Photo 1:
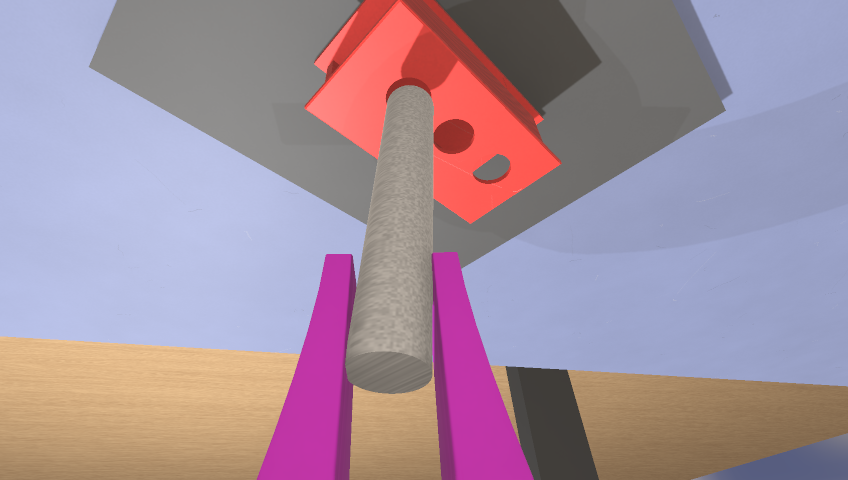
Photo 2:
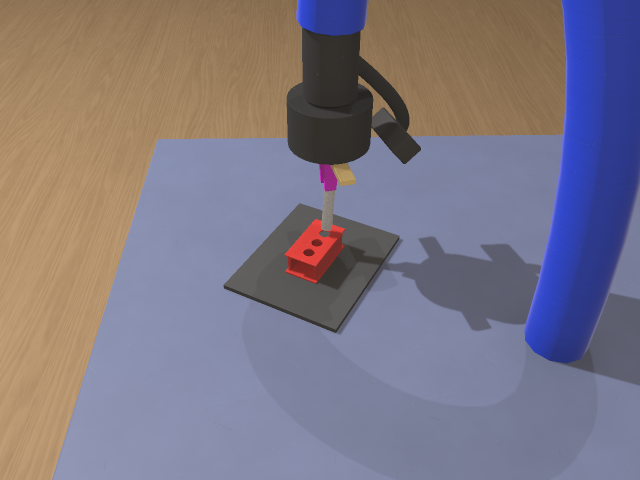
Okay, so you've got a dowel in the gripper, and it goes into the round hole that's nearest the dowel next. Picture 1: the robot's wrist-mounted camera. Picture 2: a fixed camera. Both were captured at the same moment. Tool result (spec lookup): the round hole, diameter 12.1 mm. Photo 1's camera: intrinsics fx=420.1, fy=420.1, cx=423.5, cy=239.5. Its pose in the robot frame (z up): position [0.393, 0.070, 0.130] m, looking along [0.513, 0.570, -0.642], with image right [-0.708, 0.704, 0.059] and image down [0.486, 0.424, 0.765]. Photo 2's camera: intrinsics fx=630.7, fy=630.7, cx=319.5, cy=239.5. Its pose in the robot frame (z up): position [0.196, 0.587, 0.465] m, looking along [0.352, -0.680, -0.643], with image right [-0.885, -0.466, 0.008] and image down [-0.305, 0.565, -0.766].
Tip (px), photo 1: (410, 107)
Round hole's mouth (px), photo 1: (408, 99)
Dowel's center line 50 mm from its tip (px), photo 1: (397, 256)
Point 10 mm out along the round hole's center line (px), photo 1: (410, 121)
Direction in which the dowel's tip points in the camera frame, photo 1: [0.02, -0.71, 0.70]
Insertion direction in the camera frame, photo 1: [-0.06, -0.76, 0.64]
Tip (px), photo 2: (326, 228)
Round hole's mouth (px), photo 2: (324, 233)
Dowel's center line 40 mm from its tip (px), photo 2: (329, 196)
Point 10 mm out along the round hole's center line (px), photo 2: (324, 226)
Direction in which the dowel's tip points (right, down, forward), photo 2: [-0.06, 0.82, 0.56]
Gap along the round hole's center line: 7.2 mm
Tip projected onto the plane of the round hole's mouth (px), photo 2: (326, 233)
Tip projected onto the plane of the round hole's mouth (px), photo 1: (409, 92)
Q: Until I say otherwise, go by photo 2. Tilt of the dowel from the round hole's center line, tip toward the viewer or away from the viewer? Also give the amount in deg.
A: Toward, 6 deg
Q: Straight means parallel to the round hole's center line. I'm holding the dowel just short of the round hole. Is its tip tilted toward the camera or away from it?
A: Toward the camera.
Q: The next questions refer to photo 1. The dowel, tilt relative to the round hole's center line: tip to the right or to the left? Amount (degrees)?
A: Right, 4 deg
